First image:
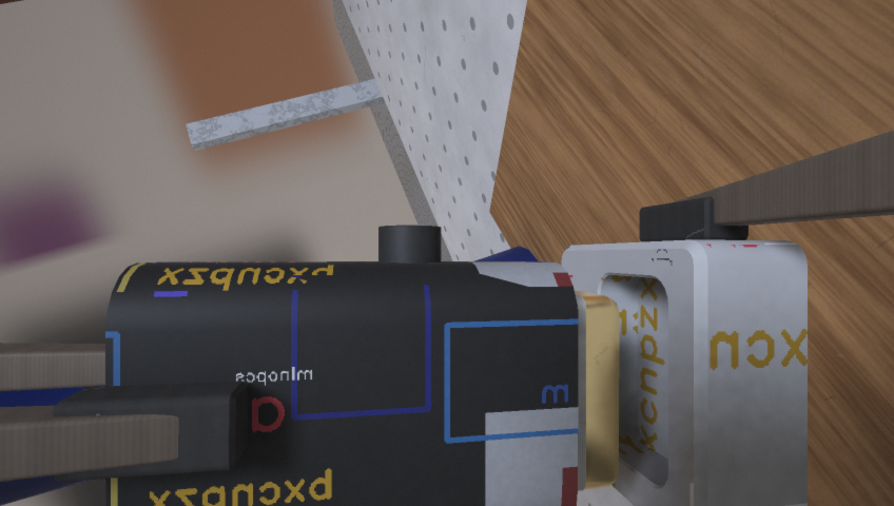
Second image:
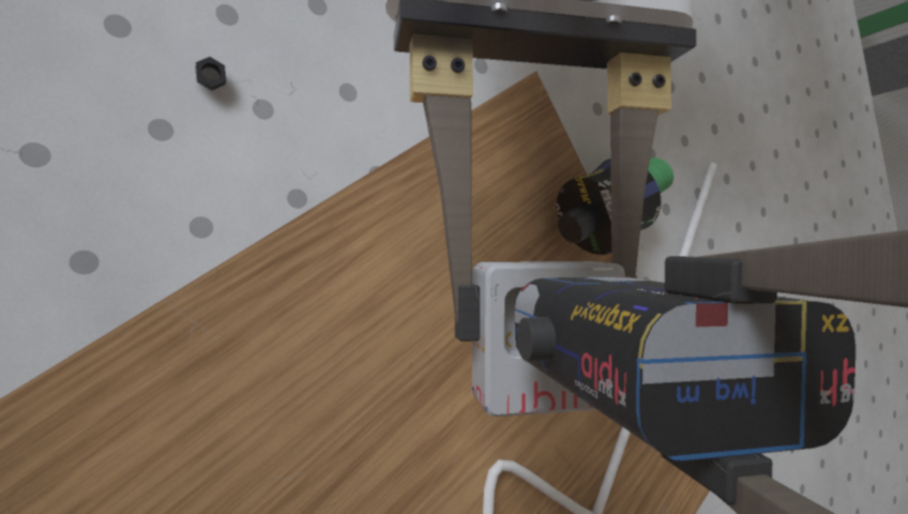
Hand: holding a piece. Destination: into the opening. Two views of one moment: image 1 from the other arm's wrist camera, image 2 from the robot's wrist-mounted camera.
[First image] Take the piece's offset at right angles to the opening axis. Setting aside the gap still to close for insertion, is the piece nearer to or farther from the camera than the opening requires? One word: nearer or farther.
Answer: nearer
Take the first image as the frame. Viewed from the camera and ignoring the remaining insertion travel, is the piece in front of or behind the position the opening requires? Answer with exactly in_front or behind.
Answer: in_front
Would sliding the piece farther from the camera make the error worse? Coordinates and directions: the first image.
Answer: No
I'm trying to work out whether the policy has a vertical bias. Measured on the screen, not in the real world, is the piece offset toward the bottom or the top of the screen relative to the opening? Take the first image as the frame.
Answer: Bottom
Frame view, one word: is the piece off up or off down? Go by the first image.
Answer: down
